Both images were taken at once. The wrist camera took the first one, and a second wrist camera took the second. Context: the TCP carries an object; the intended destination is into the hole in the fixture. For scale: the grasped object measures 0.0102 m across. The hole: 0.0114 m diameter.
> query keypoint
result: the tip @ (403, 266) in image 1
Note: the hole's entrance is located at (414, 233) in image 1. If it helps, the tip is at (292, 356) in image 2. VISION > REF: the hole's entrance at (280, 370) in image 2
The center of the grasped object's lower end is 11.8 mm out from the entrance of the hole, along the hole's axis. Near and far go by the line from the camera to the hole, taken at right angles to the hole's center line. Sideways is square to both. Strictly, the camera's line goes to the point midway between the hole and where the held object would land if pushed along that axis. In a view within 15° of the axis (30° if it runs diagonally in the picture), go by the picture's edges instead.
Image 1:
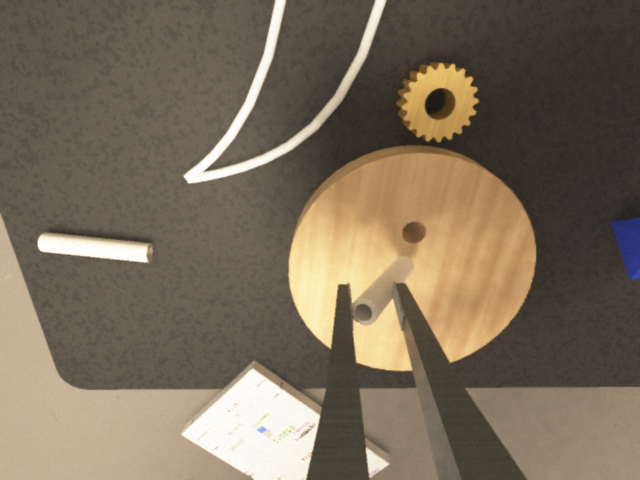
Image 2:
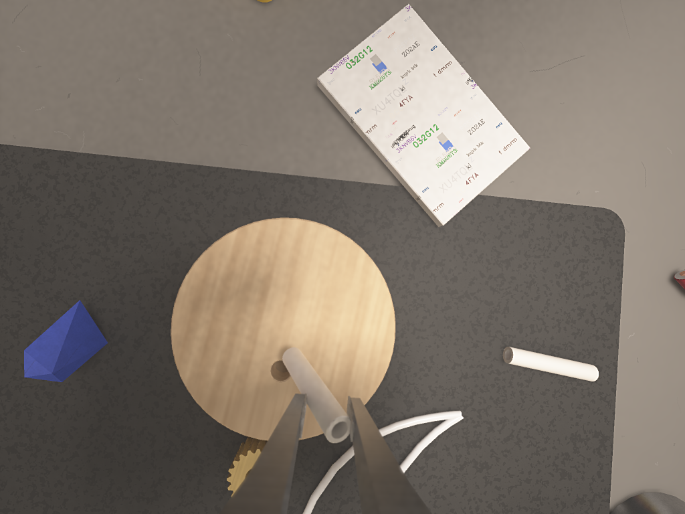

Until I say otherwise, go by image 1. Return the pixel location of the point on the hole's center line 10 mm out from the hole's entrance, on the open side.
(418, 241)
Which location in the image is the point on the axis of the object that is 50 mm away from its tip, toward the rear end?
(369, 305)
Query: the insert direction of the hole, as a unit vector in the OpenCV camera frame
[0.02, -0.41, 0.91]
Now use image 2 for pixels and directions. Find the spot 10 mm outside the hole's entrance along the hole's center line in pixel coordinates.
(278, 377)
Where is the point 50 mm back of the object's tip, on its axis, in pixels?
(332, 418)
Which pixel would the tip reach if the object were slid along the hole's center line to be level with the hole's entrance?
(294, 350)
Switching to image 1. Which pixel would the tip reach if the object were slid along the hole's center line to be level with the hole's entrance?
(400, 255)
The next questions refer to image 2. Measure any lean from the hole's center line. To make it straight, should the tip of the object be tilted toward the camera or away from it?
The tip should be tilted 3° away from the camera.
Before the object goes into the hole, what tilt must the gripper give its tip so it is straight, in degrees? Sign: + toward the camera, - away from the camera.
-3°
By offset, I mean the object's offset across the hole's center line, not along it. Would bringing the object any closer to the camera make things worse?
Yes
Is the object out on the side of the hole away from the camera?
No
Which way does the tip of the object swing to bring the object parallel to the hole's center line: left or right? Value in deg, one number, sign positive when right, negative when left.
+25
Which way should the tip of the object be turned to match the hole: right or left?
Right
